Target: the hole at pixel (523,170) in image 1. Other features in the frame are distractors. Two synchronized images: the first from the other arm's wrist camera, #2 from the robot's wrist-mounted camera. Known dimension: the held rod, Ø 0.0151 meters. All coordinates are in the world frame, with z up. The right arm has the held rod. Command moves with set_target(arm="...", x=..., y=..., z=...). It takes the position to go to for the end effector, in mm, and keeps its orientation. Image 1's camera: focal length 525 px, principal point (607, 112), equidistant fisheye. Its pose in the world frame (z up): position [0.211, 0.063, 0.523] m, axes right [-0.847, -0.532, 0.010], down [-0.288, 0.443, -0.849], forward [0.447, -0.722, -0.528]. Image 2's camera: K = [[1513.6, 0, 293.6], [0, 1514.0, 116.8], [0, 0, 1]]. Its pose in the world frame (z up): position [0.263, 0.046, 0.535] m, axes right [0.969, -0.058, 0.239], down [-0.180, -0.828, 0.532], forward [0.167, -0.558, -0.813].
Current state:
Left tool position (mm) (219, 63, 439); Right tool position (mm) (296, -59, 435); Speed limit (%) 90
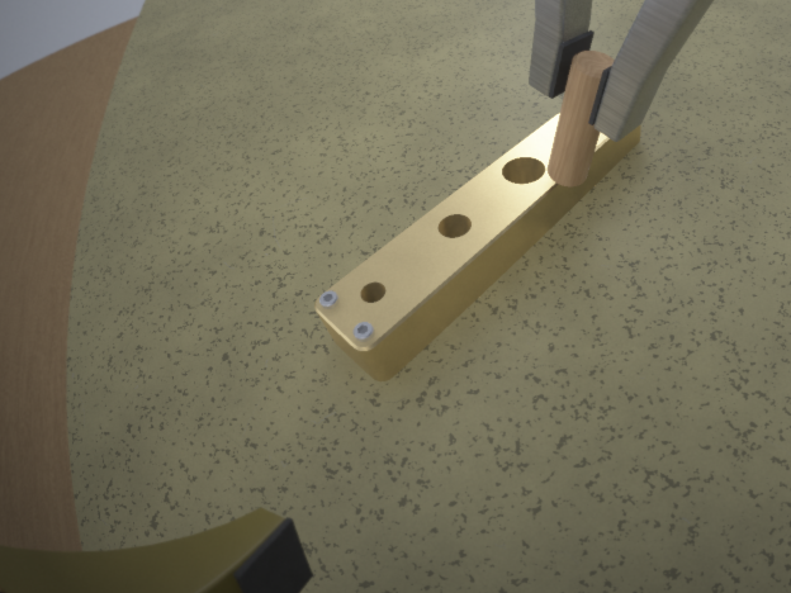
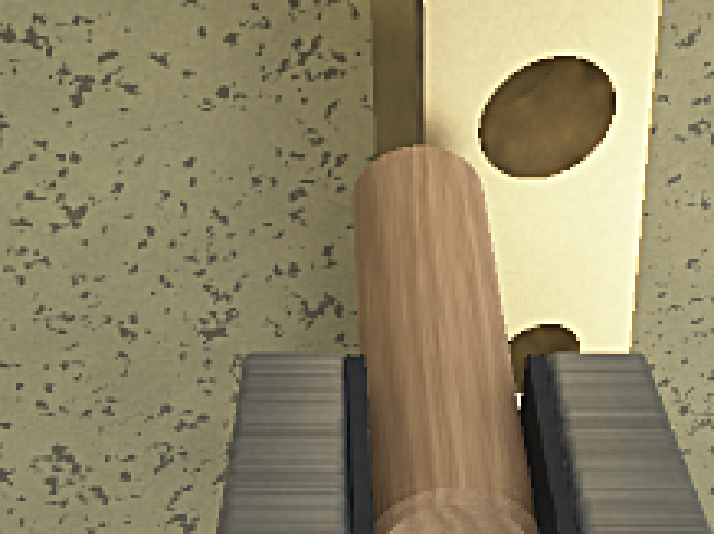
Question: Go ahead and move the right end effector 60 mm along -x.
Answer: set_target(arm="right", x=236, y=-59, z=435)
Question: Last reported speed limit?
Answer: 90%
